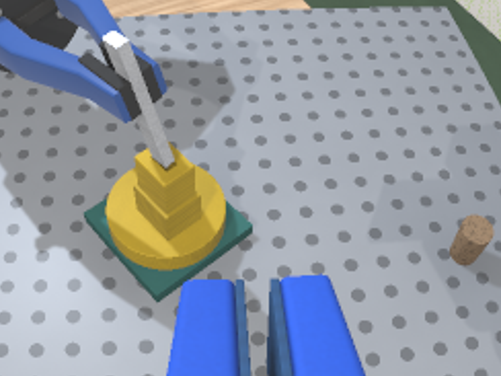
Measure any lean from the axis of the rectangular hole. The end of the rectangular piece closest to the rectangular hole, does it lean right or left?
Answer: It leans right.
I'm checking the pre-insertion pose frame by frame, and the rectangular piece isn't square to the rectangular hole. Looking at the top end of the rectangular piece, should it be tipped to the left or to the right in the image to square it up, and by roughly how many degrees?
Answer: To the right, about 11.8°
